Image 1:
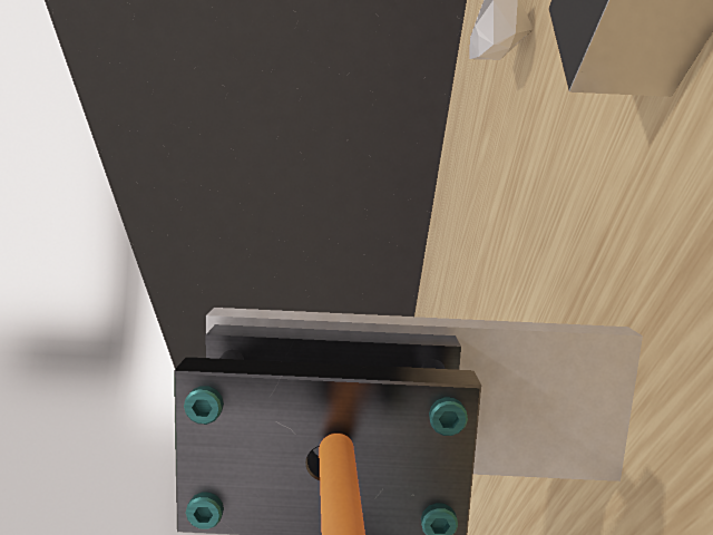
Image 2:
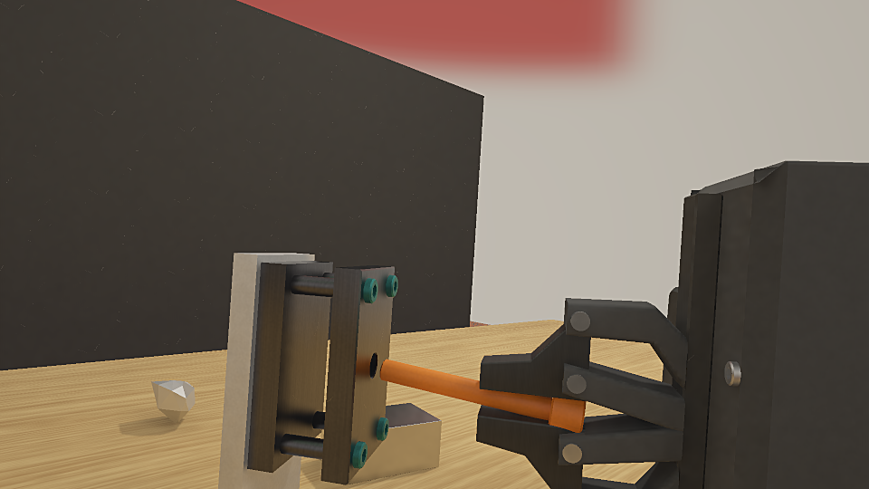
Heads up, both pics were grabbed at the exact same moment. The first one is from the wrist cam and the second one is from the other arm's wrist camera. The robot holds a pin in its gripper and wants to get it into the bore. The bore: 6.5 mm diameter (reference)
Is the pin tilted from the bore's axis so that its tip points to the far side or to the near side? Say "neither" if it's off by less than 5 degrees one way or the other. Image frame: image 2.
neither

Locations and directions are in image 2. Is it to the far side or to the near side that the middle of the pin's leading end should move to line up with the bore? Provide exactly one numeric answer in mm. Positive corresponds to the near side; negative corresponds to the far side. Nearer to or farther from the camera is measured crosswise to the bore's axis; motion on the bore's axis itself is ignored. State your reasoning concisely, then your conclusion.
Image 2: tip at (383, 369), bore at (373, 365)
Image 1: tip at (336, 447), bore at (325, 463)
Let g be the gap along the axis, d the offset away from image 2's camera, and s the offset downward in image 2
s ≈ 0.8 mm
In image 2 it looks 2.7 mm out along the axis: 0.96 g + 0.28 d = 2.7
In image 1 it looks -2.8 mm out along the axis: 0.52 g - 0.85 d + 0.14 s = -2.8
Solving: g = 1.5 mm, d = 4.4 mm
Final answer: 4.4

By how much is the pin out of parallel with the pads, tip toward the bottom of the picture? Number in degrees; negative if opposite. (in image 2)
-5

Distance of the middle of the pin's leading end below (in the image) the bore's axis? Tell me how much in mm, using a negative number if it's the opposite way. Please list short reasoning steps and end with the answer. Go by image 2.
Tip at (383, 369), bore at (373, 365)
Gap along the axis ≈ 1.6 mm
Pushed straight in, it lands at (377, 368)
Its miss has a component of 2.8 px toward the bottom of the picture
Scale that way ≈ 3.71 px/mm
Offset = 2.8 / 3.71 = 0.8 mm
Final answer: 0.8

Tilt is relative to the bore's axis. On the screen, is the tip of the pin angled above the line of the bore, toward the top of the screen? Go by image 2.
Yes

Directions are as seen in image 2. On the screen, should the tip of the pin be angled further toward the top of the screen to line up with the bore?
No
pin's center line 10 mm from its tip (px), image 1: (339, 485)
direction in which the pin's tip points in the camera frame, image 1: [-0.08, -0.27, 0.96]
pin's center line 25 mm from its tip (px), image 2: (469, 390)
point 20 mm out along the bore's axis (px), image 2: (445, 373)
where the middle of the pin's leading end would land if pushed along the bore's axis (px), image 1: (336, 442)

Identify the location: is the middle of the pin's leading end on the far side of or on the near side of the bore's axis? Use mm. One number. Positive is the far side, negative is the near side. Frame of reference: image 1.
-4.2

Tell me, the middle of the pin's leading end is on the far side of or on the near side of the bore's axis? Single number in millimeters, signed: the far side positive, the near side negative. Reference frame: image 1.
-4.2

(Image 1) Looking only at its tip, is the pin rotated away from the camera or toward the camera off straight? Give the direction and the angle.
Toward the camera, 4°

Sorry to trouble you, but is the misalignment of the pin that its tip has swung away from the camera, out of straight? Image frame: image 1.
No
